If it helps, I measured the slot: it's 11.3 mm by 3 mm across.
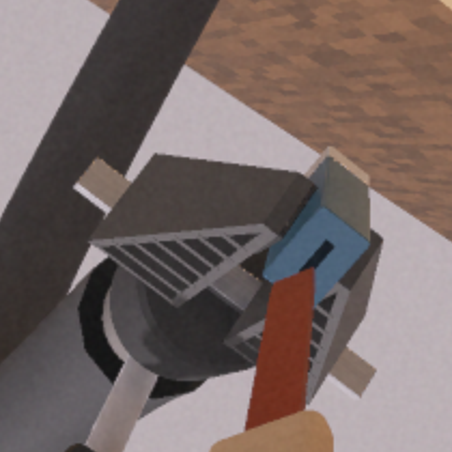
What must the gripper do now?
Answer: Turn the grasped scraper 28 degrees counterclockwise, as seen from its rear end. Move the grasped scraper 4.5 mm right and 2.8 mm away from the camera. Then slide it straight in.
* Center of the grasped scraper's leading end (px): (294, 276)
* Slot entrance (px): (316, 259)
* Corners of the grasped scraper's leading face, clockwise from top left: (274, 282), (313, 267), (315, 270), (275, 285)
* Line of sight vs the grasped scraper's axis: 21 degrees
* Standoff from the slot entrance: 19.9 mm
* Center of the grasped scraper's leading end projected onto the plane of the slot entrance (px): (299, 246)
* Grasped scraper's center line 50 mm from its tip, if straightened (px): (277, 377)
